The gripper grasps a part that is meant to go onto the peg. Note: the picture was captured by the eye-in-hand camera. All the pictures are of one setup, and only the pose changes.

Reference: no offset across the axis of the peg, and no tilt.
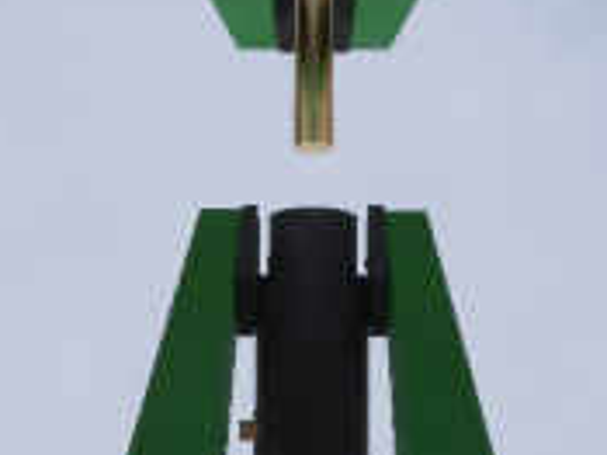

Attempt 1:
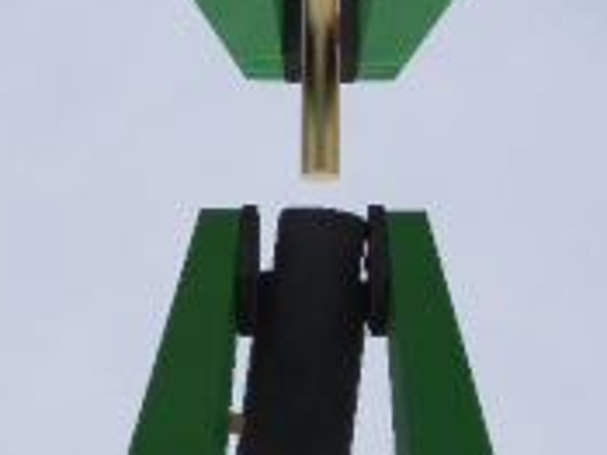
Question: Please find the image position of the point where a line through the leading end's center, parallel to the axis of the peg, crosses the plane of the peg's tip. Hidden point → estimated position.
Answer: [323, 170]

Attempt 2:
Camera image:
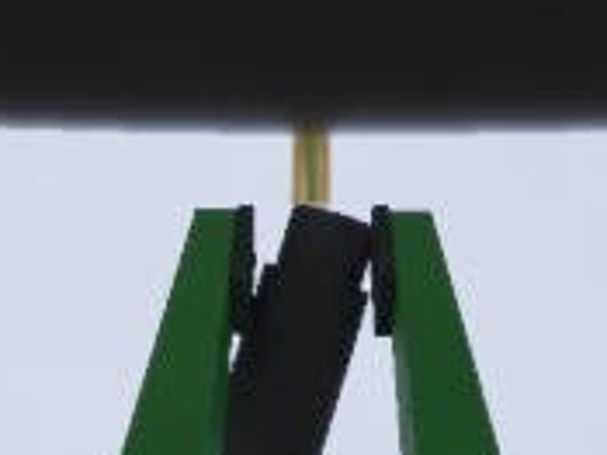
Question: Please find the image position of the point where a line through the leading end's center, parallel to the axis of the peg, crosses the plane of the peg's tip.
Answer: [335, 203]

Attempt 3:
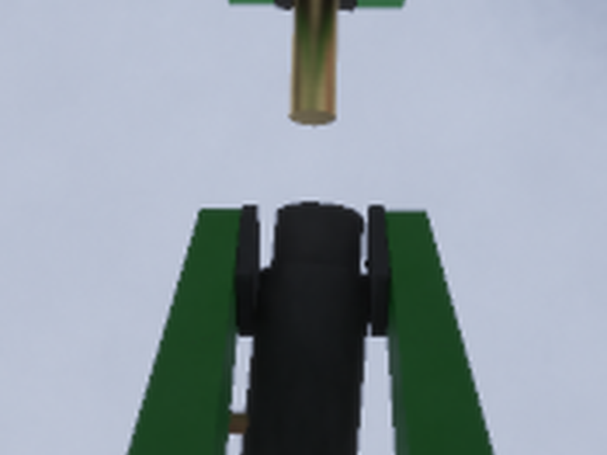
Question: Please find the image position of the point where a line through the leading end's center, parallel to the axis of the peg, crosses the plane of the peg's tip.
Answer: [321, 165]

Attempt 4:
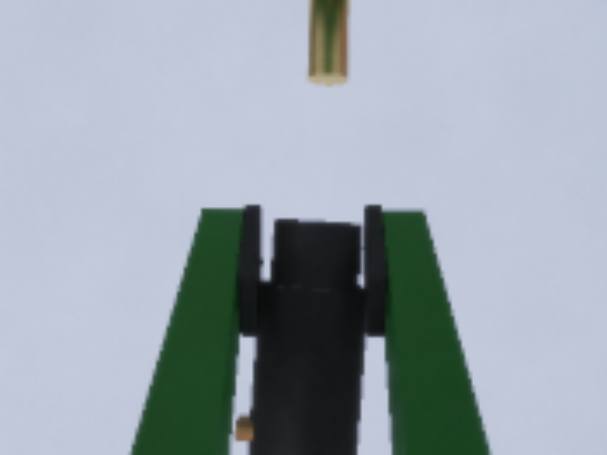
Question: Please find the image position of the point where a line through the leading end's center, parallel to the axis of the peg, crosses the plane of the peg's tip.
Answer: [321, 86]

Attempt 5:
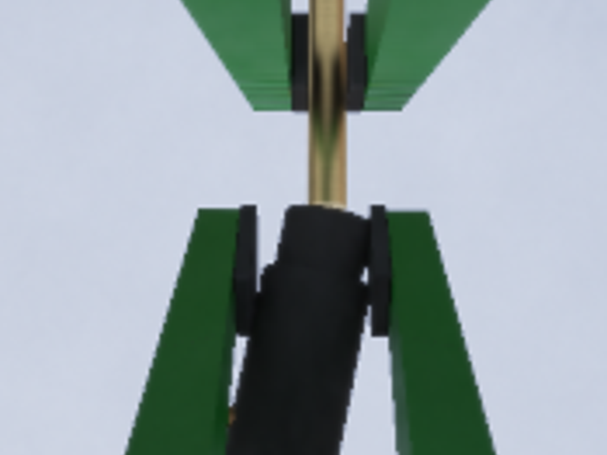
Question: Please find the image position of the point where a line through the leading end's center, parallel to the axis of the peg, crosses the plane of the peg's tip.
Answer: [329, 197]

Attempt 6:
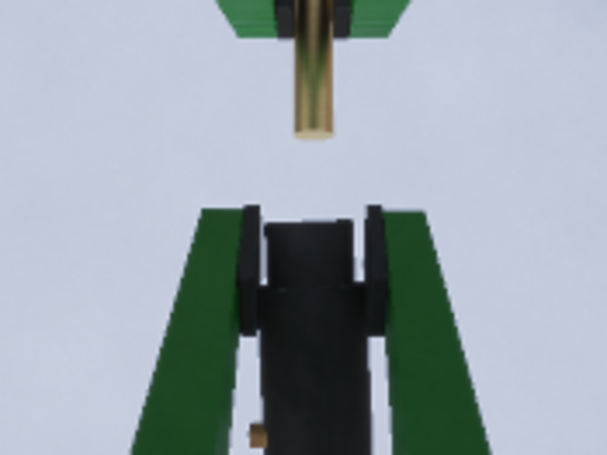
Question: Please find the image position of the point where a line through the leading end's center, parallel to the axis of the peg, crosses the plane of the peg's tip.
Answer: [308, 134]
